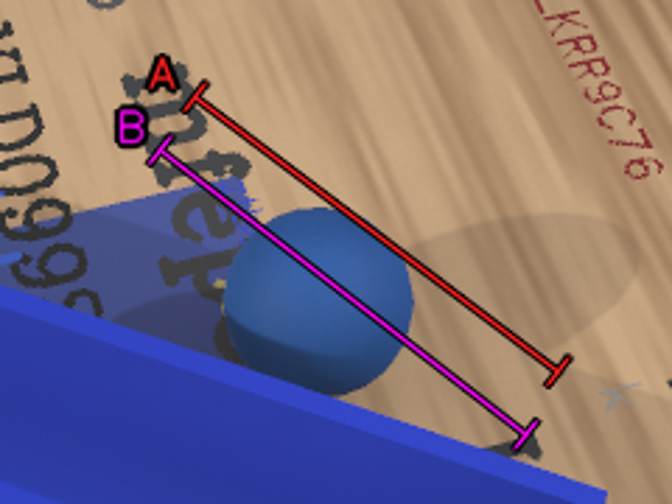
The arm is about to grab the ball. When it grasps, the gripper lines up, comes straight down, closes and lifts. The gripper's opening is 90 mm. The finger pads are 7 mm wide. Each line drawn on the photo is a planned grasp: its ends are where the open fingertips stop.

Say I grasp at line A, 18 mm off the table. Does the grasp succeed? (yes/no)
no
